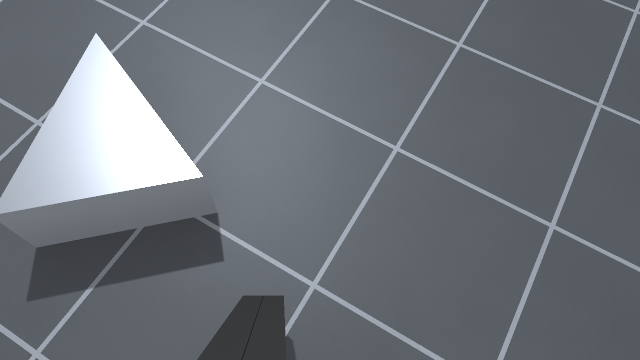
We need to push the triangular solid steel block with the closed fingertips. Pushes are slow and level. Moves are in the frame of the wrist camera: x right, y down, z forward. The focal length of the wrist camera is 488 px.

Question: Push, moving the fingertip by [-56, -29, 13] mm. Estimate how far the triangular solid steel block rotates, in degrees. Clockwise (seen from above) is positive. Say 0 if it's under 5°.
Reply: 19
